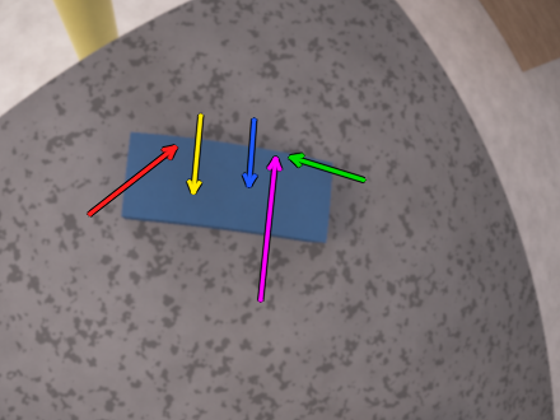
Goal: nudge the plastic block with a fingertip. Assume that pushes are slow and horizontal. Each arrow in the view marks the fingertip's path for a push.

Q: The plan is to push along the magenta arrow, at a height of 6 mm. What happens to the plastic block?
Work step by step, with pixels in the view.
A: The push goes from (260, 300) to (275, 158).
In the view, it goes mostly up.
The center of mass is at (228, 188).
The push's line passes right of the center of mass.
Pushing up, right of the center of mass, turns it counterclockwise.
Answer: It slides, and turns counterclockwise by about 40° (seen from above).
